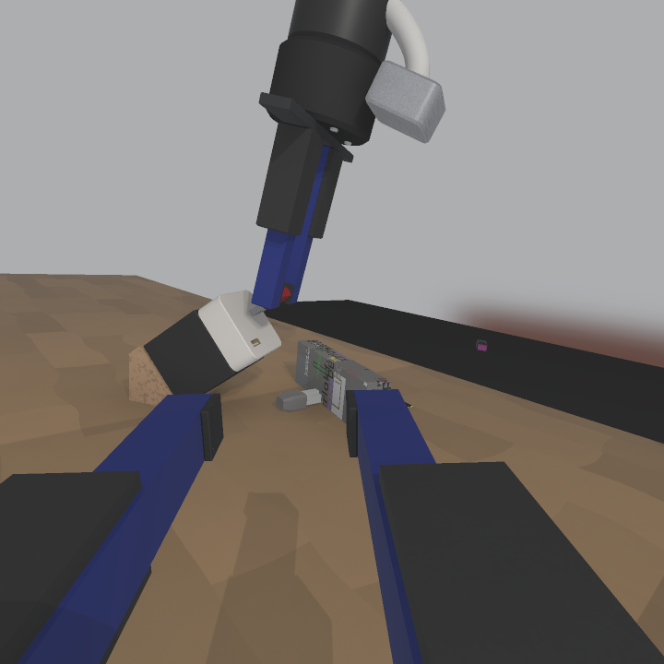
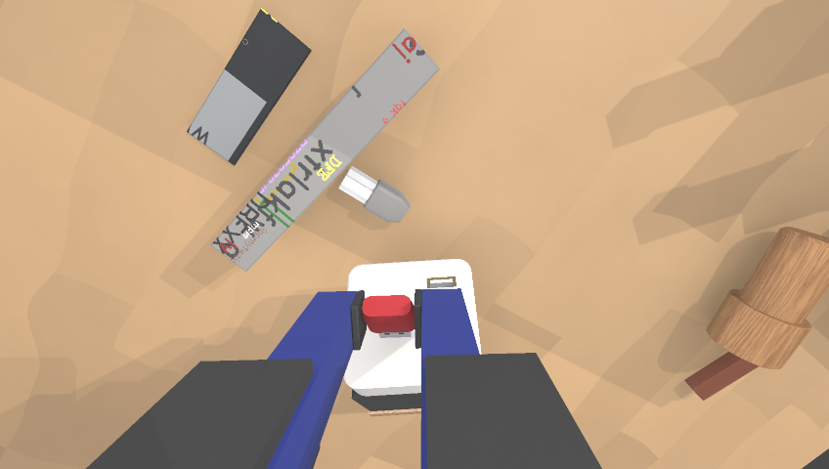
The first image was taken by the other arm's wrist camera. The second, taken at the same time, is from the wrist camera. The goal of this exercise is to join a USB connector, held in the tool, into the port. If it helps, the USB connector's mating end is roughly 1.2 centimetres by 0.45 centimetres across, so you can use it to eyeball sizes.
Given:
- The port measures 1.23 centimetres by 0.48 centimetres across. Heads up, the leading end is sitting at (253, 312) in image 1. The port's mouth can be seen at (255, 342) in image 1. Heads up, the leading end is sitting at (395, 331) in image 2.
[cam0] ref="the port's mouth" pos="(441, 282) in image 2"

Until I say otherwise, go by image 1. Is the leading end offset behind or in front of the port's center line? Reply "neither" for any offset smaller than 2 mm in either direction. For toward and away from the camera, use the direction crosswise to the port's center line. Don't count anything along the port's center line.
Behind
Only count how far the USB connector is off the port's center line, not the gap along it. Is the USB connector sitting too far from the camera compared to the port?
Yes
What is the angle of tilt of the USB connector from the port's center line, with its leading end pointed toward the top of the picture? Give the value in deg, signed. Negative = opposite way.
0.0
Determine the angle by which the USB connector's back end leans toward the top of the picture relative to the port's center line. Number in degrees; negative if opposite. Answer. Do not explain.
0.0
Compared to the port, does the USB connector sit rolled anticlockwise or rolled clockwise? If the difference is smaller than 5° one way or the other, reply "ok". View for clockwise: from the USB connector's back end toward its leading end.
ok
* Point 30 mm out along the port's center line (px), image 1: (289, 320)
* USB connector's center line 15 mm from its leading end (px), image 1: (269, 302)
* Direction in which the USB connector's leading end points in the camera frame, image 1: [-0.81, 0.49, 0.31]
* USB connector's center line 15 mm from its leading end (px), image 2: (391, 319)
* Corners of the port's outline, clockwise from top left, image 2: (426, 278), (455, 276), (456, 286), (427, 288)
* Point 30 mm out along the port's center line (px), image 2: (441, 248)
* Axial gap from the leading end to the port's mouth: 2 mm
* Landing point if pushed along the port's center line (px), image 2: (396, 333)
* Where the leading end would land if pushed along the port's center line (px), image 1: (252, 314)
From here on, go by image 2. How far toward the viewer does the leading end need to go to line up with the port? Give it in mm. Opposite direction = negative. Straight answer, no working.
-19
